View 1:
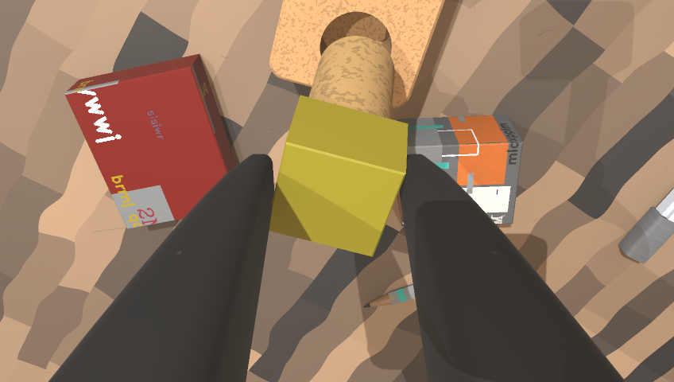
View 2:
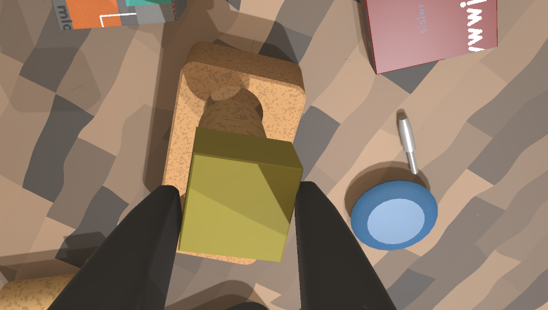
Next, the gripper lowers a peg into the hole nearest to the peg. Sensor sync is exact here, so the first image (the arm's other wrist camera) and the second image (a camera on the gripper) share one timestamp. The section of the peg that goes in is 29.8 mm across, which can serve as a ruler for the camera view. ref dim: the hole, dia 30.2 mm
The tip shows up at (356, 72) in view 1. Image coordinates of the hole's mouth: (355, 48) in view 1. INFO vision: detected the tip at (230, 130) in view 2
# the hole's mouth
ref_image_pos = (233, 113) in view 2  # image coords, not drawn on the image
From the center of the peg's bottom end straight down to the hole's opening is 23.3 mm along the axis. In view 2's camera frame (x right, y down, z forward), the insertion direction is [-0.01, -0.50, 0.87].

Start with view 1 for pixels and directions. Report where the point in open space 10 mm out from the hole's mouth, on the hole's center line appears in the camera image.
(356, 55)
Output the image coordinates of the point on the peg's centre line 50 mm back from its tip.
(342, 144)
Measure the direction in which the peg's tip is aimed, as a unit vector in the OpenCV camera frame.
[0.11, -0.62, 0.77]
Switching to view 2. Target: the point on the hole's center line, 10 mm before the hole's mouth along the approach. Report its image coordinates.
(232, 122)
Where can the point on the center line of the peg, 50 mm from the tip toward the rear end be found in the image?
(235, 173)
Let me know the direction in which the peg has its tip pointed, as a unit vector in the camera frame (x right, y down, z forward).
[-0.12, -0.36, 0.93]
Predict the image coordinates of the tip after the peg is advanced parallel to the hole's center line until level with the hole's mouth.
(233, 109)
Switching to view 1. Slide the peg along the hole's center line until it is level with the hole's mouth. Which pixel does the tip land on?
(354, 53)
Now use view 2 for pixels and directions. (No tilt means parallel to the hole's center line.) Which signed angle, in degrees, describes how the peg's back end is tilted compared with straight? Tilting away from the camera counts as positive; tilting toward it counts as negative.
-9.8°
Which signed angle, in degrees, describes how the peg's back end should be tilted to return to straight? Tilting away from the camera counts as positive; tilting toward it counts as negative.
+9.8°
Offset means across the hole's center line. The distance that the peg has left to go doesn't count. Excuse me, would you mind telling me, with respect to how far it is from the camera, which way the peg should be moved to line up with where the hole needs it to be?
Farther from the camera
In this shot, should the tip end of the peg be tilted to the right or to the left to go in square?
It should be tilted to the right.
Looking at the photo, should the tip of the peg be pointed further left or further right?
It should be pointed further right.
